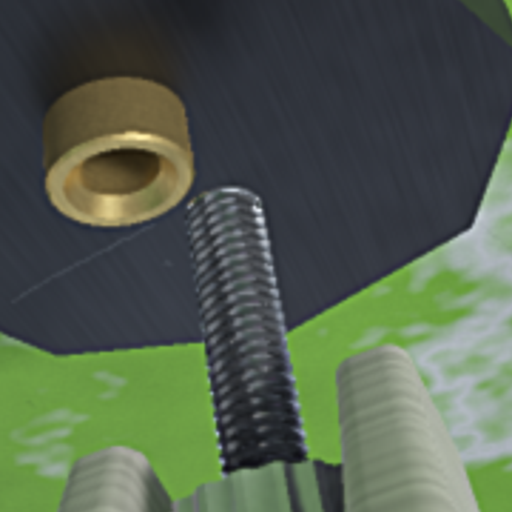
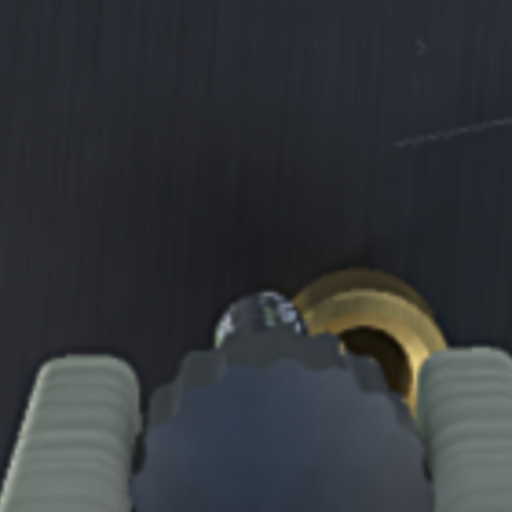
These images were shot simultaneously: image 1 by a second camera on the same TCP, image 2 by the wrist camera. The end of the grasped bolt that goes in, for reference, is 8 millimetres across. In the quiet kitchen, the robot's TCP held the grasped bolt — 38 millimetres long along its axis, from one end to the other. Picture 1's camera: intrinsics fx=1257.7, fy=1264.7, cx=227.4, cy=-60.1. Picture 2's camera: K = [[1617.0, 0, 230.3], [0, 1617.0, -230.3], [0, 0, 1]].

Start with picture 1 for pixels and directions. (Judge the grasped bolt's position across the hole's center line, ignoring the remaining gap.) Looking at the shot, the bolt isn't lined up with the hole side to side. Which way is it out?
Right
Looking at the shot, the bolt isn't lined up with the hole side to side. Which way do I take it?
Left
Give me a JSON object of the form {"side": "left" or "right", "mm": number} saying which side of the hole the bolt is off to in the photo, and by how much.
{"side": "right", "mm": 10}
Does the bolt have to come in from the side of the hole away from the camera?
Yes
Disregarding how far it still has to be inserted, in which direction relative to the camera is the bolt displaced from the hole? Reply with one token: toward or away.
away
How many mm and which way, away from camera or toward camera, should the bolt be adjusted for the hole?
2 mm toward the camera.
